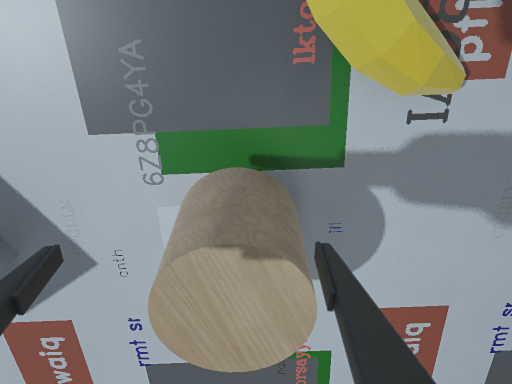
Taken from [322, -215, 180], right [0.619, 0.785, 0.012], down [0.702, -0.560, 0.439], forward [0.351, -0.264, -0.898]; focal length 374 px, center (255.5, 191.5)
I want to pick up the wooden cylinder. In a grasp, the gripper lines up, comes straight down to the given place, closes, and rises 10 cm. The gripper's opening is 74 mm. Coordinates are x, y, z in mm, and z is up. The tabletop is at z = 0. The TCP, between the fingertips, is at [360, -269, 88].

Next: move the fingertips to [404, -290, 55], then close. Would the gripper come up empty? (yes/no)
no

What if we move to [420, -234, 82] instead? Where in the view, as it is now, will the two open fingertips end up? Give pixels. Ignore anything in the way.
[277, 302] and [494, 300]

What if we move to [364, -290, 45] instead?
[85, 223] and [263, 221]

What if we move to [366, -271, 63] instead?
[103, 224] and [307, 222]

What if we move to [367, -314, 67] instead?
[25, 292] and [219, 290]

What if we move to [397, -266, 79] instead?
[164, 301] and [377, 298]

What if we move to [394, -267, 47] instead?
[173, 243] and [347, 241]

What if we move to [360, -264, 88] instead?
[73, 243] and [328, 241]
